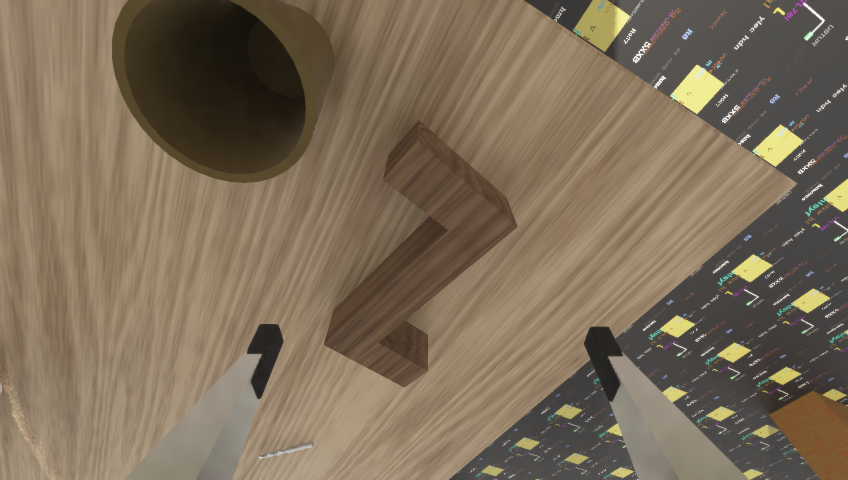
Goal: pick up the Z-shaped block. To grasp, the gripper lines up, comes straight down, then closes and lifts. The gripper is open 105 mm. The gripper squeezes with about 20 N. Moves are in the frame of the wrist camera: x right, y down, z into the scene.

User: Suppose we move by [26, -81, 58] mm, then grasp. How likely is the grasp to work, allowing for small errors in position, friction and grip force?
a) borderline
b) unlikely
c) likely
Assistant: b
